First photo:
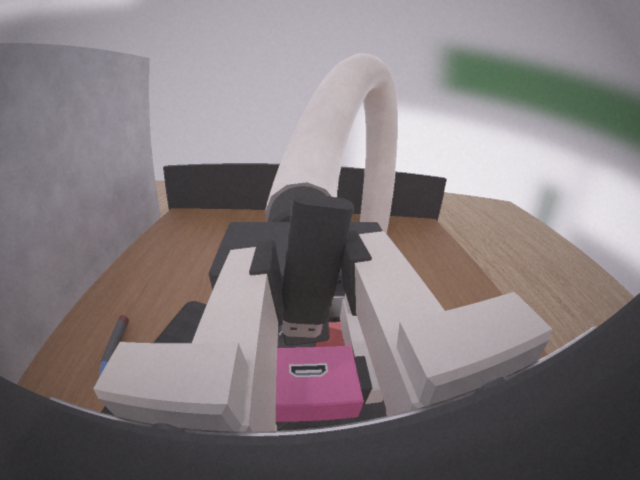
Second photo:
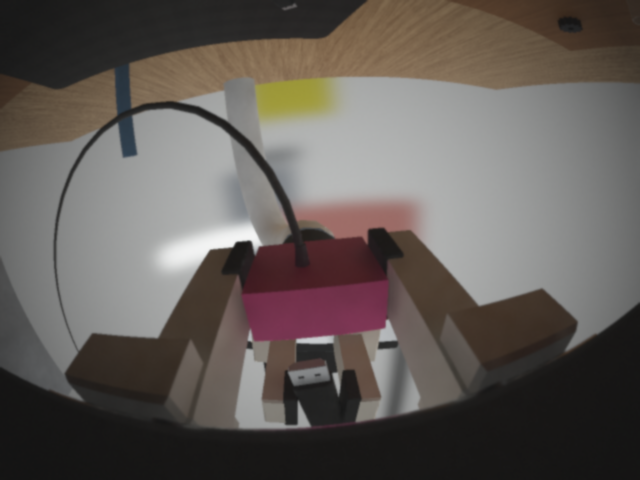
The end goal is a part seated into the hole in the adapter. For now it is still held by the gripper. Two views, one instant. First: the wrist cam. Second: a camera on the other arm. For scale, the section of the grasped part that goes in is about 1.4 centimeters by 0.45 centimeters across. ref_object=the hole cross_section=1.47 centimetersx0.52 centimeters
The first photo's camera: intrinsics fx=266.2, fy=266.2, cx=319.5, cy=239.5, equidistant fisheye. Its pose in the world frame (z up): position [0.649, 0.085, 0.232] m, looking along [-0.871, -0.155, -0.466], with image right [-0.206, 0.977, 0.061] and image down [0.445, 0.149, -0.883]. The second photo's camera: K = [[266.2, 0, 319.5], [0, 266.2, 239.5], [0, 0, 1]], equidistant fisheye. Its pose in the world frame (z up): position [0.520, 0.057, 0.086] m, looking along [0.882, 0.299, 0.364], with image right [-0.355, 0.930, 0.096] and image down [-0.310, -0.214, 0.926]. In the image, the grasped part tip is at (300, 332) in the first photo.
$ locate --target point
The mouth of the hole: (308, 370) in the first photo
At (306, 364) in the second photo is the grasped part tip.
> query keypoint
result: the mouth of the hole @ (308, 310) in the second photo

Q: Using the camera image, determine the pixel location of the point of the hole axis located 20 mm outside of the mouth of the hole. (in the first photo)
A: (309, 340)
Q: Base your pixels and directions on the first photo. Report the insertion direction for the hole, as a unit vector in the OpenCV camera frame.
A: [-0.04, 0.88, 0.46]
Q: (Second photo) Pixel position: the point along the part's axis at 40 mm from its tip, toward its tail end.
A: (326, 418)
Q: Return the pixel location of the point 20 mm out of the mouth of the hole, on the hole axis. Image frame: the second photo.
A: (313, 355)
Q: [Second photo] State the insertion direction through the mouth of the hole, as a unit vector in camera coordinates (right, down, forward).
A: [-0.08, -0.93, -0.36]
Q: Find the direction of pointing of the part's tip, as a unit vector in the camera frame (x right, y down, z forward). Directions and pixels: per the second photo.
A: [-0.20, -0.92, -0.35]
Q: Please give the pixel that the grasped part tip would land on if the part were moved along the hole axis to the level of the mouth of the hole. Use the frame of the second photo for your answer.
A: (298, 310)
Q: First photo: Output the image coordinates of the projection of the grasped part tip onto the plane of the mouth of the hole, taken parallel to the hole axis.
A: (301, 371)
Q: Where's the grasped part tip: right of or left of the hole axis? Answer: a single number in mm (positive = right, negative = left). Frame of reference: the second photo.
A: -3.0
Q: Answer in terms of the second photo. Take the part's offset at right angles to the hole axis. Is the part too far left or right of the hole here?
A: left
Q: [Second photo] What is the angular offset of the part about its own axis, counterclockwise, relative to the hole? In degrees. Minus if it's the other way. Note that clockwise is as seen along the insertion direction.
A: 0
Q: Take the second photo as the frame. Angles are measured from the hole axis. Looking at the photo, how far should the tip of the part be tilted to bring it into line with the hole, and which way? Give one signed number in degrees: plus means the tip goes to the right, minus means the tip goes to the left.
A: 7°
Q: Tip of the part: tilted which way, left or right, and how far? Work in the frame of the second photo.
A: 7° to the left
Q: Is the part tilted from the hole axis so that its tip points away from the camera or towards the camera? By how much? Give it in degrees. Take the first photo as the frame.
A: Towards, 1 degree
